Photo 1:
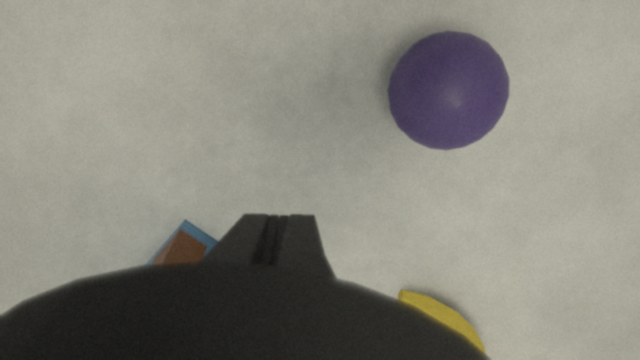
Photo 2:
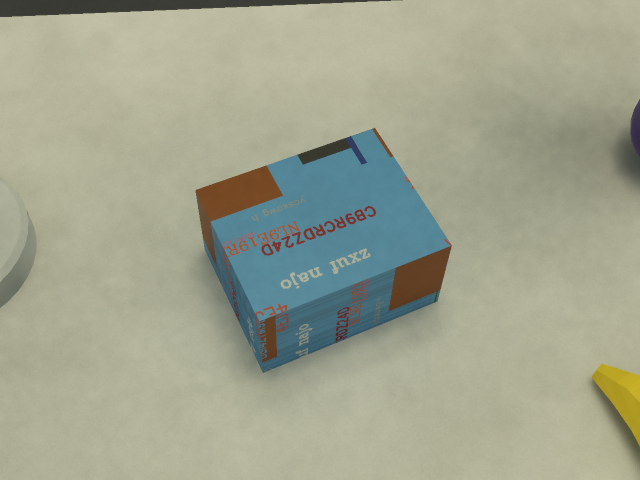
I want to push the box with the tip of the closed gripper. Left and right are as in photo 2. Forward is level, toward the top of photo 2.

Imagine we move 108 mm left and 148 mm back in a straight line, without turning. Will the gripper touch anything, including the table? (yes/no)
no
